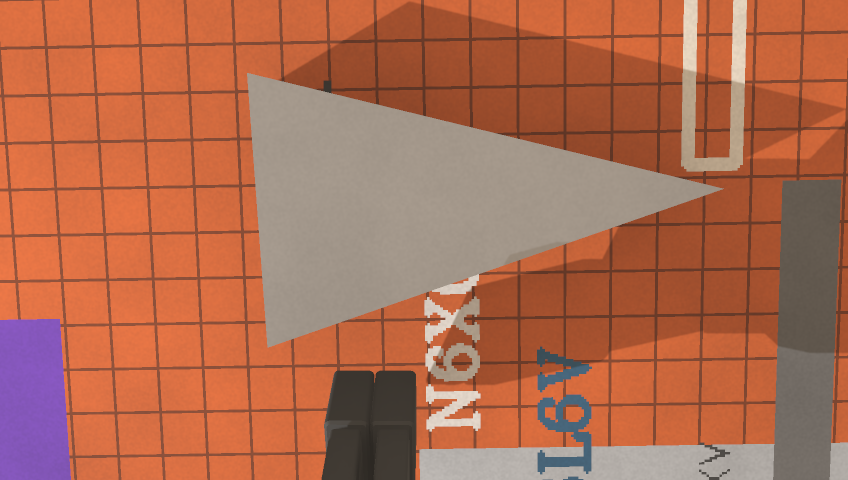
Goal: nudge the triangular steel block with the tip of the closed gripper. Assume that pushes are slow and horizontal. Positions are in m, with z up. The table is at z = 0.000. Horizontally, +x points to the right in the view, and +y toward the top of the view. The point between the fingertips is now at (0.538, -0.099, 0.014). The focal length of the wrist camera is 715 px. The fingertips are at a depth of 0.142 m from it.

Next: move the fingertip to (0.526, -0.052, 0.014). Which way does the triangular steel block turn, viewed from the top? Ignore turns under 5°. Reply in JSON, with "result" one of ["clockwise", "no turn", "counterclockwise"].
{"result": "clockwise"}
